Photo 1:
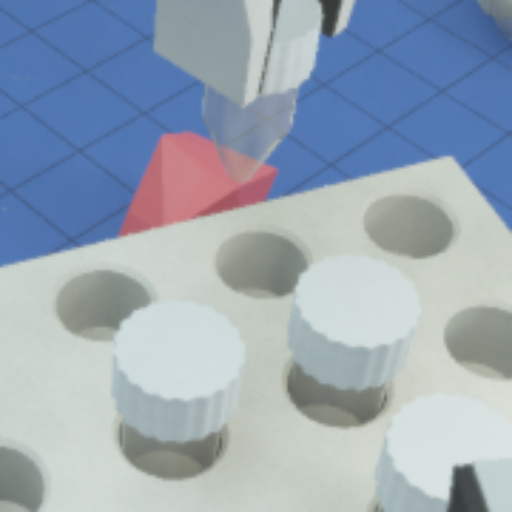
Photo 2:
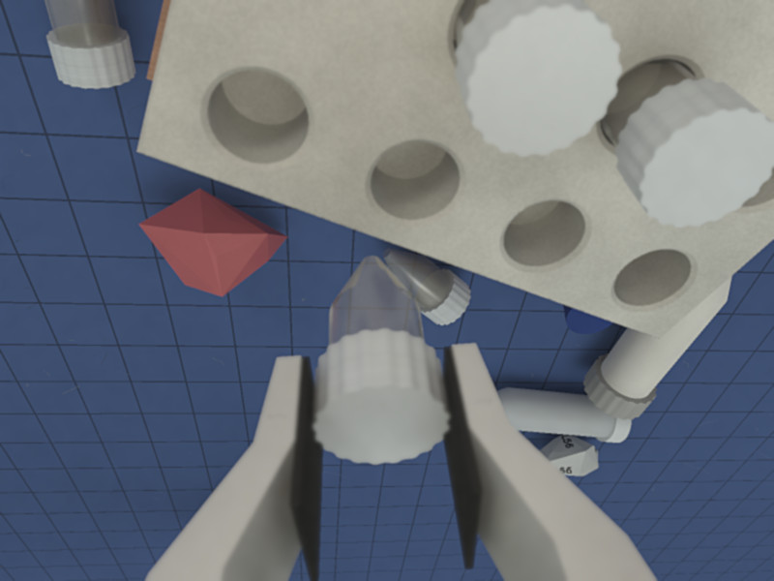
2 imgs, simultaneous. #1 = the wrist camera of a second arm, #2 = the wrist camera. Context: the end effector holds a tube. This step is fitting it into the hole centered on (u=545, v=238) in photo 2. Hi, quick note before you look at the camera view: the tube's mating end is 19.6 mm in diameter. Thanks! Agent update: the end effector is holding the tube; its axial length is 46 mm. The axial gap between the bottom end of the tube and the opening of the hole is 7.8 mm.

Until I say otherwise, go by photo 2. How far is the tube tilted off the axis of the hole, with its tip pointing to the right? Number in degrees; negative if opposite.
0

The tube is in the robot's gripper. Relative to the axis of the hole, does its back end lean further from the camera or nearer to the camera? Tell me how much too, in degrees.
0 degrees

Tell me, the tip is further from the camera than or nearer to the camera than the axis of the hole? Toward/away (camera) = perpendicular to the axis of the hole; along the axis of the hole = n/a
nearer

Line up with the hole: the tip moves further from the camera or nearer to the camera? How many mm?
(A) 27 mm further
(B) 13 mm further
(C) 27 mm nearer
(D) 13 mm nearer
B
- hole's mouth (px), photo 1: (104, 301)
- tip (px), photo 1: (239, 175)
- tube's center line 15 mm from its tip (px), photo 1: (246, 124)
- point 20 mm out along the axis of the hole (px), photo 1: (106, 235)
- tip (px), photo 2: (371, 263)
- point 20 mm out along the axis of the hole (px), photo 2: (569, 291)
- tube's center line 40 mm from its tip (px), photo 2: (380, 400)
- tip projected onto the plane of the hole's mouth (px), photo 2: (370, 243)
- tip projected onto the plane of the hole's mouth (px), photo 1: (236, 200)
